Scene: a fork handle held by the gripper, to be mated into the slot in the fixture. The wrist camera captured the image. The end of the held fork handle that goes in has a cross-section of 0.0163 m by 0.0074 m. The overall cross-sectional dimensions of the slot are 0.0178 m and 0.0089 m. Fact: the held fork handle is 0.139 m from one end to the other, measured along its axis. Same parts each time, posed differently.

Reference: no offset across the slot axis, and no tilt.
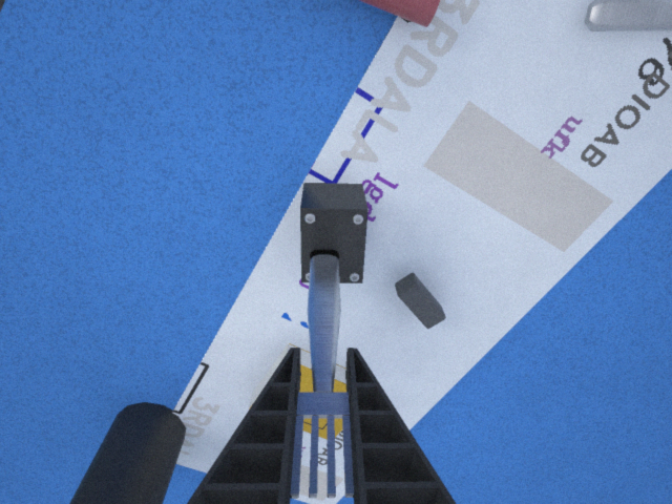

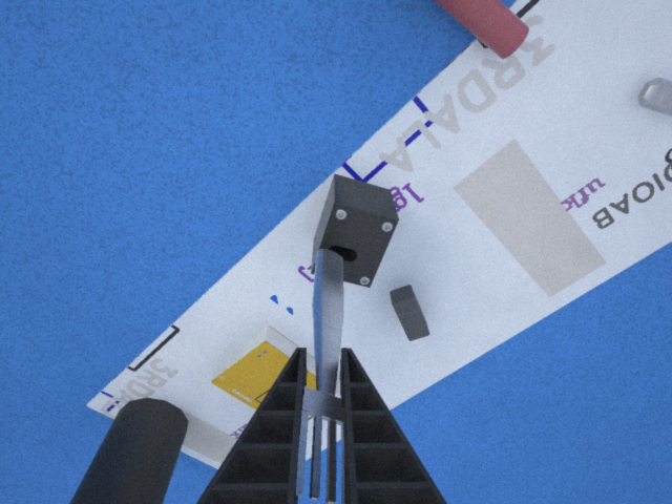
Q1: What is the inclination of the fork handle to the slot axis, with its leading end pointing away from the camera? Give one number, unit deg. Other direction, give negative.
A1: 1

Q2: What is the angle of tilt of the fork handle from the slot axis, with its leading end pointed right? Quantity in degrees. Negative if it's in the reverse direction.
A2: 0

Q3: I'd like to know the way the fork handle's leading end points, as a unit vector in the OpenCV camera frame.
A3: [-0.01, -0.53, 0.85]

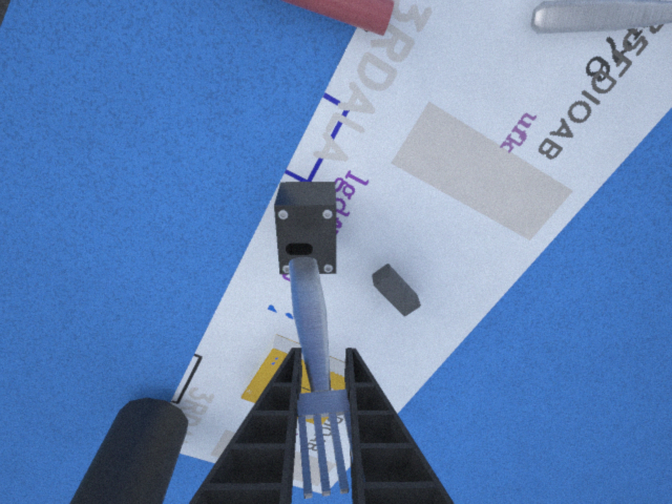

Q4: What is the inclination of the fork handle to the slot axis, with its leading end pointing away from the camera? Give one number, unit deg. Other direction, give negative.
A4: 2

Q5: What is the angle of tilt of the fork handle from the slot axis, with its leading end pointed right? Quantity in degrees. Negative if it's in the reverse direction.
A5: -7

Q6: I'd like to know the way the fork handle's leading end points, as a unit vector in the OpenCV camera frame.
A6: [-0.15, -0.48, 0.86]

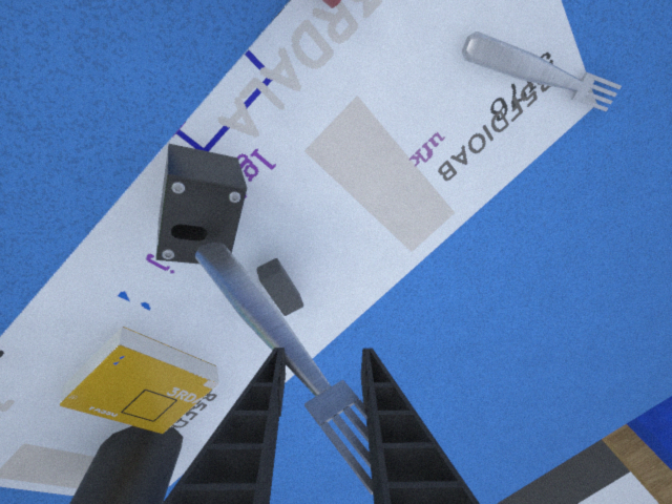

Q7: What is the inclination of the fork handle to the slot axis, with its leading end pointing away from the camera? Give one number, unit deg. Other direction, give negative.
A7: -5

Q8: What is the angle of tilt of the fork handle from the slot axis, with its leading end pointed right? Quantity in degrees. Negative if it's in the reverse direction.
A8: -21

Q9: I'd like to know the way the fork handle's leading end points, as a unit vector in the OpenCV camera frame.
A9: [-0.62, -0.56, 0.54]

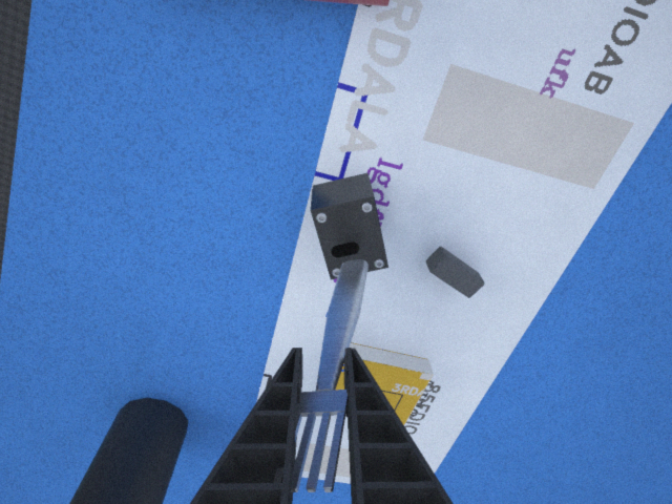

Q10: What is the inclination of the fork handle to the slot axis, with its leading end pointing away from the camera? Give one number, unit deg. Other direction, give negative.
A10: 3

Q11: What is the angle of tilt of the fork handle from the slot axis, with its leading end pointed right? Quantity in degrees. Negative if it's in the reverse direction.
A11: 10

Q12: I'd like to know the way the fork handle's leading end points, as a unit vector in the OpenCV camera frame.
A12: [0.14, -0.46, 0.88]

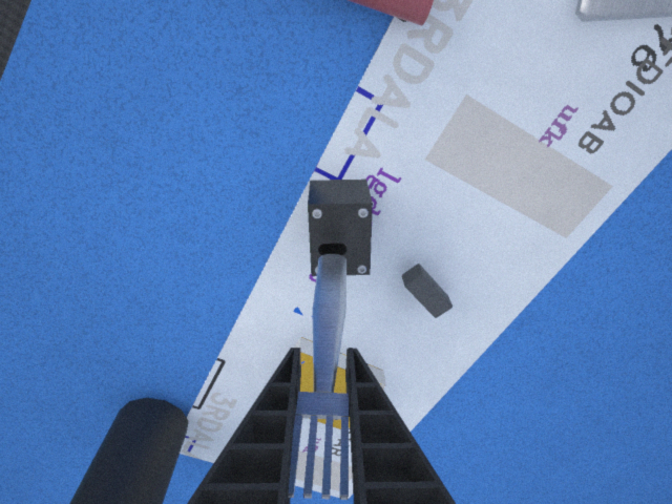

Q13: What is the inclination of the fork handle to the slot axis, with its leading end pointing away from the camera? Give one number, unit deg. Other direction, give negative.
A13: 0

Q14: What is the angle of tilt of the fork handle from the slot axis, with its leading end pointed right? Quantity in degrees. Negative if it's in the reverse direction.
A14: 3

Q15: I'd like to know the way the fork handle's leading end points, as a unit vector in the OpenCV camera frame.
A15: [0.01, -0.50, 0.87]

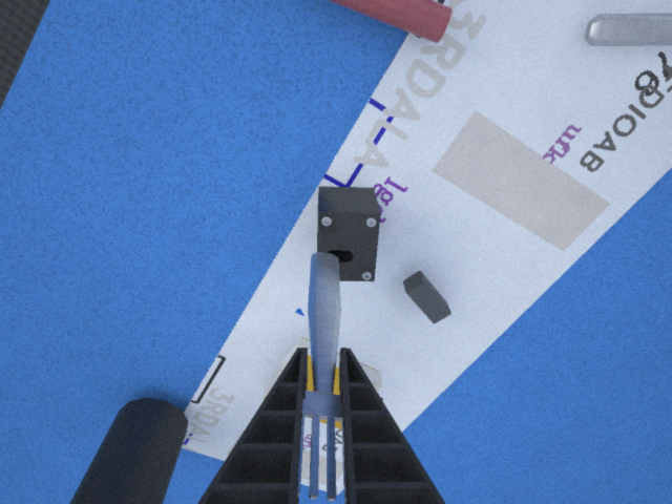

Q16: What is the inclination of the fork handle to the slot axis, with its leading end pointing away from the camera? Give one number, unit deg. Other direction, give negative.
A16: 0

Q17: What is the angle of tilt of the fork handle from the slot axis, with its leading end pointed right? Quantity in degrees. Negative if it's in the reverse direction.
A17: 0

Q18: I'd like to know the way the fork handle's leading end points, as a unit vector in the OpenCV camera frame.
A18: [-0.03, -0.51, 0.86]
